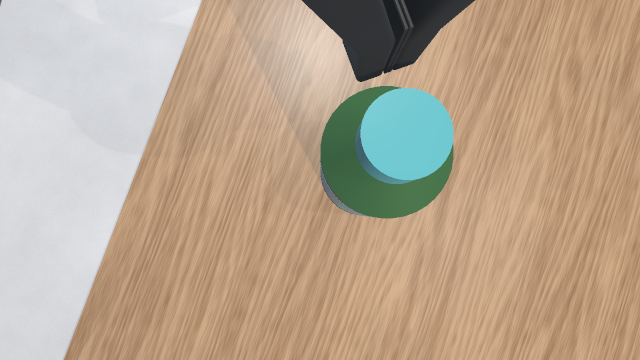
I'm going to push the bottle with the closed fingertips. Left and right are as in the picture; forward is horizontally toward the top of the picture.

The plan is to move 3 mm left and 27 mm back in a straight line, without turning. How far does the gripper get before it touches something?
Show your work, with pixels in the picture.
Path of the gripper's tip: (379, 50) to (369, 130)
Height above the table: 128 mm to 128 mm
After 9 mm, a finger hits the bottle at (393, 91).
Answer: About 9 mm
